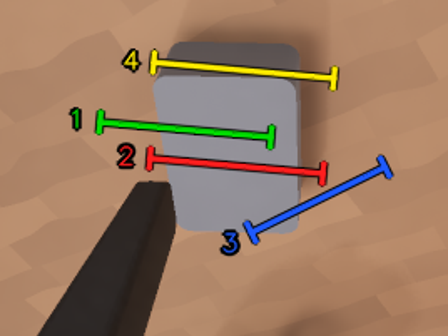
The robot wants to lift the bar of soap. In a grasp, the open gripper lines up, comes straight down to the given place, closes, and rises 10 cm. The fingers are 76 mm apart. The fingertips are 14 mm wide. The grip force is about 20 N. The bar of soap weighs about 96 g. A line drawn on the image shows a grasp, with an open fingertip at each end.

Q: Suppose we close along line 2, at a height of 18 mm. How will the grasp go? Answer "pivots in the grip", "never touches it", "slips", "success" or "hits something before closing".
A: success
